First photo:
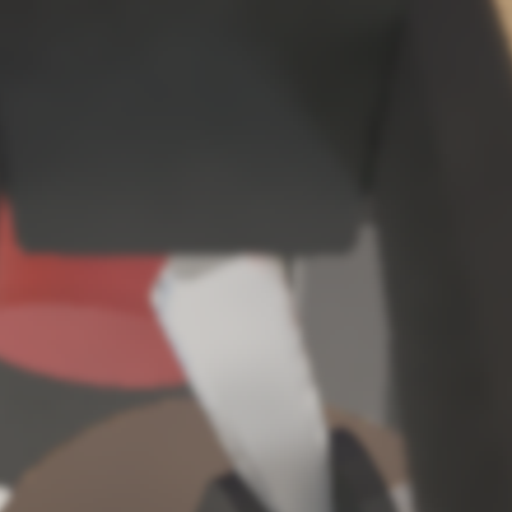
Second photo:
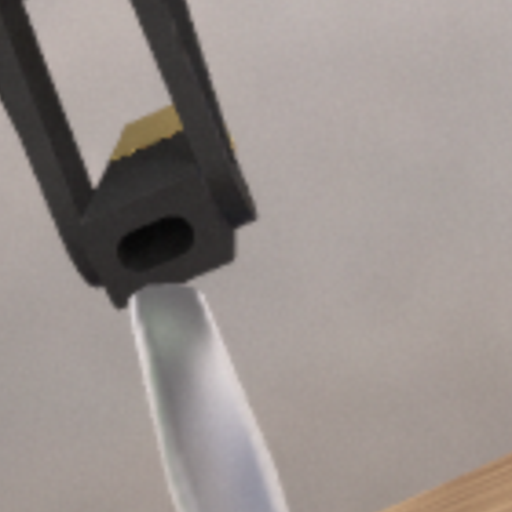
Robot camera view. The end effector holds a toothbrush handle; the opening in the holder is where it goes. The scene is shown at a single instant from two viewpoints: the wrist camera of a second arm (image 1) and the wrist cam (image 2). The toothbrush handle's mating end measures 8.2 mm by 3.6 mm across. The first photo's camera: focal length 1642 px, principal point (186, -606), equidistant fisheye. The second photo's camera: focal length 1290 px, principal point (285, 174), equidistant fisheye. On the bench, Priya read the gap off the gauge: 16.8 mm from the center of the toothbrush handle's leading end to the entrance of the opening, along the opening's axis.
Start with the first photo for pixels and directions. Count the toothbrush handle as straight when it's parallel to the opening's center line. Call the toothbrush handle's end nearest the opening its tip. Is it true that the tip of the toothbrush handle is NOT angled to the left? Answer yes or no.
no
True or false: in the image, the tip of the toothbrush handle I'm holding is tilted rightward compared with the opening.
False
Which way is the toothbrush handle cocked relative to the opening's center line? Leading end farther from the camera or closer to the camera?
Closer
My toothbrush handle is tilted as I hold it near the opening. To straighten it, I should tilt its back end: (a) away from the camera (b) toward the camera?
b
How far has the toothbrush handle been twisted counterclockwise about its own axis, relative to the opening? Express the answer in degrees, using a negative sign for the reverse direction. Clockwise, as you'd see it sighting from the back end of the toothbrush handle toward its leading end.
-23
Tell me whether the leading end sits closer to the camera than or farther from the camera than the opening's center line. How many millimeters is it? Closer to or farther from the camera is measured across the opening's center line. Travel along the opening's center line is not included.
1.7 mm farther
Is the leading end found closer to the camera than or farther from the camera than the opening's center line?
Farther
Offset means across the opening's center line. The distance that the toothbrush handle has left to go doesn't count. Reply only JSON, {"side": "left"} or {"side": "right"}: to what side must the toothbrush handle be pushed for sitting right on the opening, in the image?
{"side": "left"}
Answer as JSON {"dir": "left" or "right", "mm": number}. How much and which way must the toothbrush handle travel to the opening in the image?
{"dir": "left", "mm": 1.3}
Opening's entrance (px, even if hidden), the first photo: (186, 152)
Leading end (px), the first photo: (208, 256)
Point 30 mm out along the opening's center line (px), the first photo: (186, 357)
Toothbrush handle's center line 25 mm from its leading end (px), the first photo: (252, 373)
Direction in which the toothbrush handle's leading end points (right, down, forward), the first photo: [-0.14, -0.77, -0.62]
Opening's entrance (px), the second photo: (155, 244)
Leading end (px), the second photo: (163, 293)
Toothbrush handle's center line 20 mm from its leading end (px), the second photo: (182, 355)
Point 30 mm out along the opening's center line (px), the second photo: (137, 325)
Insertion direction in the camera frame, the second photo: [-0.04, -0.22, 0.98]
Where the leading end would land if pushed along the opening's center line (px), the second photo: (171, 251)
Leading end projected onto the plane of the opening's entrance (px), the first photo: (212, 123)
